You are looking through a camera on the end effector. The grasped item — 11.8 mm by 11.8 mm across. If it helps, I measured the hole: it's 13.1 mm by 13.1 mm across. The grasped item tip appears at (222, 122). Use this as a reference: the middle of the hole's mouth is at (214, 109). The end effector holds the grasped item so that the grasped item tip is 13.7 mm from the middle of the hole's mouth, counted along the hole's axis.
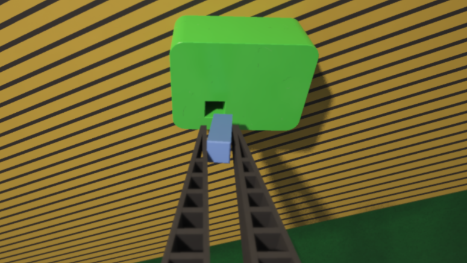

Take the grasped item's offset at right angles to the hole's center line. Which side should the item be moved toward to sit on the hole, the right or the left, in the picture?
left
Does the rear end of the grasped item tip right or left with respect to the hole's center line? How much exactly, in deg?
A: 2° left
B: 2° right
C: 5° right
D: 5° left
D
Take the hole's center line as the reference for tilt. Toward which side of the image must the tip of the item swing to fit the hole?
Left
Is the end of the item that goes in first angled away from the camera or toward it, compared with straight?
away
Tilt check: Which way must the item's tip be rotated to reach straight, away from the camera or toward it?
The tip must be rotated 20° toward the camera.
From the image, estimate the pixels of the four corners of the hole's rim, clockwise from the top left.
(205, 101), (225, 101), (223, 117), (204, 117)
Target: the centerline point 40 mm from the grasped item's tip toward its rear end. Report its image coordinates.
(219, 147)
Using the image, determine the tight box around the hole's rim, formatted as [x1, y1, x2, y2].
[204, 101, 225, 117]
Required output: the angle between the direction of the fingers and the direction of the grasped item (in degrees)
21°
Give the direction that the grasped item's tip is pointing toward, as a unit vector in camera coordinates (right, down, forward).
[0.10, -0.36, 0.93]
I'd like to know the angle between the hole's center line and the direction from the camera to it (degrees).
36°
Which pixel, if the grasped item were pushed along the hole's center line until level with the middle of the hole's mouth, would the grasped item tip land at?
(221, 109)
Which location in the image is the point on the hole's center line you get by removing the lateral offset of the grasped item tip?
(215, 122)
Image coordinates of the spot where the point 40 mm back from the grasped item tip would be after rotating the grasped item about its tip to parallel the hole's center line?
(227, 169)
